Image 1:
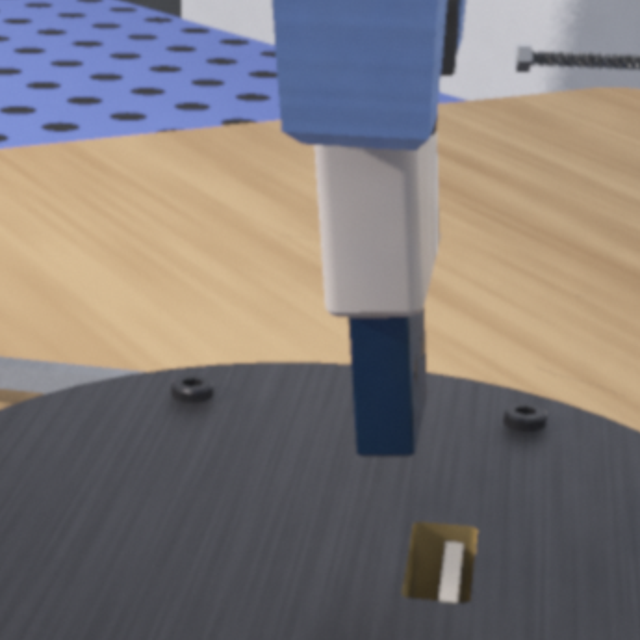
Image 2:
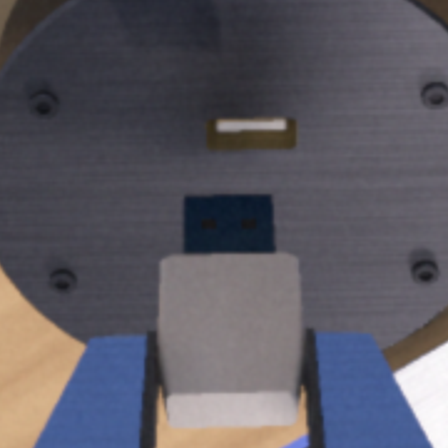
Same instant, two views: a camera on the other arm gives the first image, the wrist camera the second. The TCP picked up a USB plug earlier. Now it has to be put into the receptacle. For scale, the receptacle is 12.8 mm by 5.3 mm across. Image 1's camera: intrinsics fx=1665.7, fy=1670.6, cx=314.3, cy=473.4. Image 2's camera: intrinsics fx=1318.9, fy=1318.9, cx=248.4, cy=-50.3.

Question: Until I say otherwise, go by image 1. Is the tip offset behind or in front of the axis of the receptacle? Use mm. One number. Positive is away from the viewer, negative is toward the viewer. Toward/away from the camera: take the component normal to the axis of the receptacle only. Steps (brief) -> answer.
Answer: Image 1: tip at (393, 425), receptacle at (440, 560)
Image 2: tip at (228, 205), receptacle at (251, 134)
Let g be the gap along the axis, d the offset away from image 1's camera, and s the offset to the right in image 1
s ≈ -4.5 mm
In image 1 it looks 10.3 mm out along the axis: 0.88 g + 0.48 d + 0.01 s = 10.3
In image 2 it looks -3.5 mm across the axis (right is positive): -1.0 d - 0.03 s = -3.5
Solving: g = 9.8 mm, d = 3.6 mm
=> 3.6
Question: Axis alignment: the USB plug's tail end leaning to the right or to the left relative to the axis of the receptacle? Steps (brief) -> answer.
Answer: Tip at (393, 425)
20 mm back along its center line: (380, 175)
If it were straight, that would be at (408, 175)
The difference has a component of 27.9 px to the left
At about 13.63 px/mm, that's 27.9 / 13.63 = 2.0 mm
Its tail end leans asin(2.0 / 20) = 6° that way, so its tip points to the right
=> left
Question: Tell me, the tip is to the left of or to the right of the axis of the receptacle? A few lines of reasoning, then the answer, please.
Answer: Tip at (393, 425), receptacle at (440, 560)
Gap along the axis ≈ 9.7 mm
Pushed straight in, it lands at (386, 535)
Its miss has a component of 55.9 px to the left
Scale that way ≈ 12.52 px/mm
Offset = 55.9 / 12.52 = 4.5 mm
=> left
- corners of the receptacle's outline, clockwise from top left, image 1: (413, 521), (477, 526), (470, 604), (400, 597)
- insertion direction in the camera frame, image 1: [-0.04, 0.90, 0.43]
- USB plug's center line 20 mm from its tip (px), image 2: (230, 321)
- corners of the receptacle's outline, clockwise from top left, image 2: (205, 119), (297, 117), (297, 148), (206, 150)
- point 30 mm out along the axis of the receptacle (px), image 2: (256, 281)
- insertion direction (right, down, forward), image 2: [-0.02, -0.47, 0.88]
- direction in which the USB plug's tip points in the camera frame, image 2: [-0.03, -0.55, 0.83]
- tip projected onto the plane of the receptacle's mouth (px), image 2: (227, 161)
